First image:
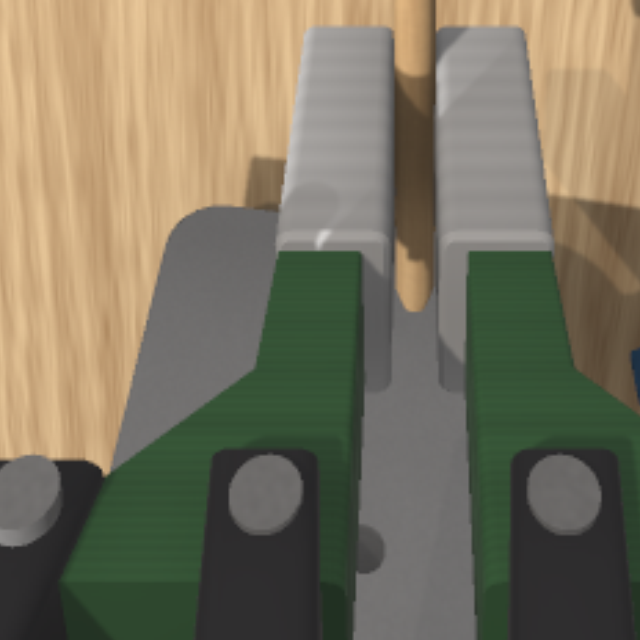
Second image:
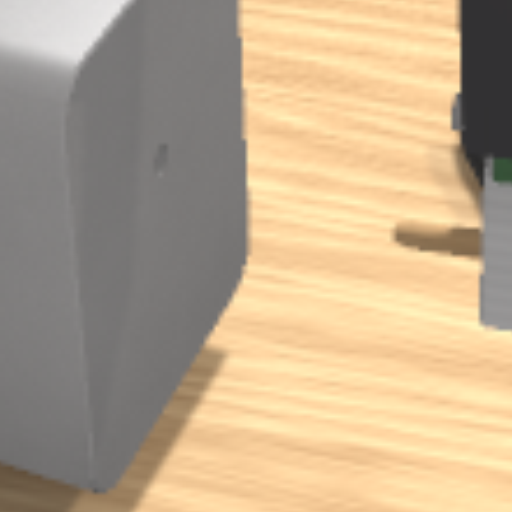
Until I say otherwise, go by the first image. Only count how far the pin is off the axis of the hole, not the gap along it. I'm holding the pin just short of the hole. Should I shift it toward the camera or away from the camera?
I should shift it toward the camera.
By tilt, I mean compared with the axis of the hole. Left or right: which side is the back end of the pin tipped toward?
Left
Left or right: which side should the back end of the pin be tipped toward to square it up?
Right
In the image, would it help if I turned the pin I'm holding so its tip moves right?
No
